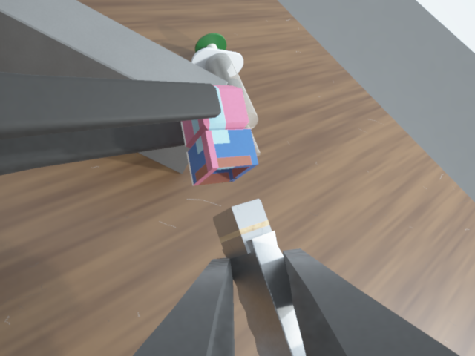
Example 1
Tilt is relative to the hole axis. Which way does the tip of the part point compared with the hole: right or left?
Left
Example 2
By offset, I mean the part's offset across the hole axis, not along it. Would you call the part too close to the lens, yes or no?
Yes
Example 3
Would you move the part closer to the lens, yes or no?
No
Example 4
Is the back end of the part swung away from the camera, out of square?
Yes
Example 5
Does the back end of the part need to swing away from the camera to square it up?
No
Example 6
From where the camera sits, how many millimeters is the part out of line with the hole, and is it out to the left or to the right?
1.2 mm, to the right
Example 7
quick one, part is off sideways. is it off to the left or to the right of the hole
to the right
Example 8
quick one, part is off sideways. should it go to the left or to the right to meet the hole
to the left
